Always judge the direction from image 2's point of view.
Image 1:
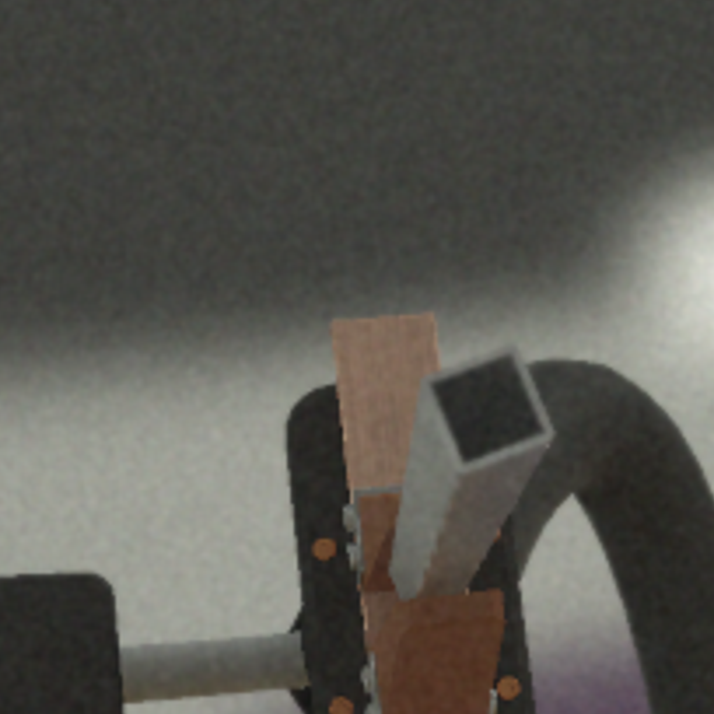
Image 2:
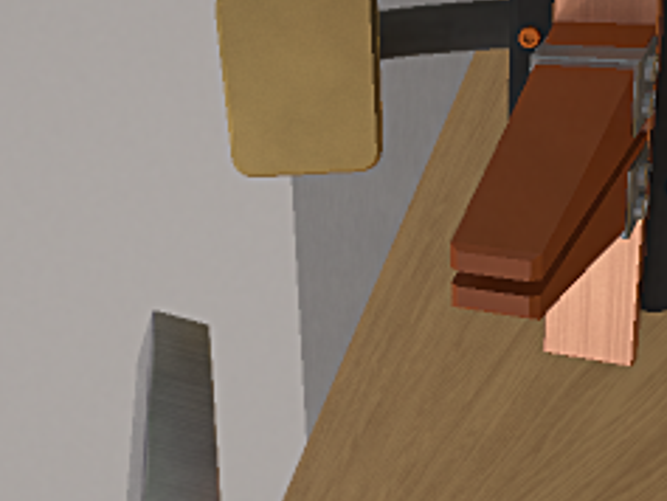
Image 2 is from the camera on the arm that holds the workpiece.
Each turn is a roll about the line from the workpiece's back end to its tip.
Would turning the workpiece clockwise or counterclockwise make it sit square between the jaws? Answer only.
Counterclockwise

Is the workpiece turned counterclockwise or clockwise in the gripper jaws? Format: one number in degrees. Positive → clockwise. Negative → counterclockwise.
16
